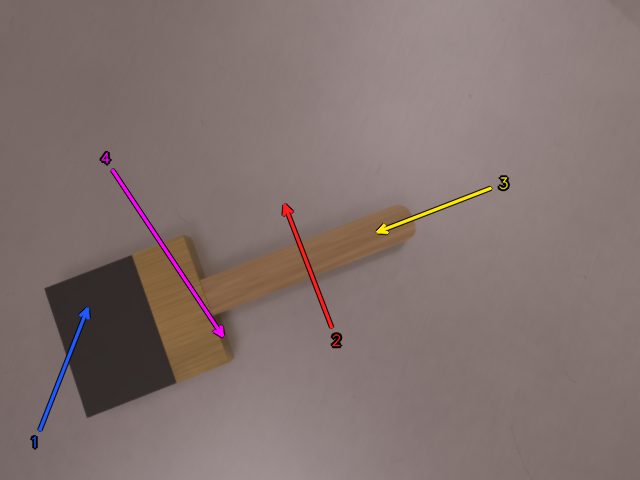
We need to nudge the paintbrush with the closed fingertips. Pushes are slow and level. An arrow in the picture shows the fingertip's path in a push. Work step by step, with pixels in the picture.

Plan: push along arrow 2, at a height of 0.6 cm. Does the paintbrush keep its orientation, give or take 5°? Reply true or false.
Center of mass: [198, 301]
Path: [331, 327] to [285, 205]
Looking along the push, its line passes 5.6 cm right of the center of mass.
Pushing on the right turns it counterclockwise.
Answer: false
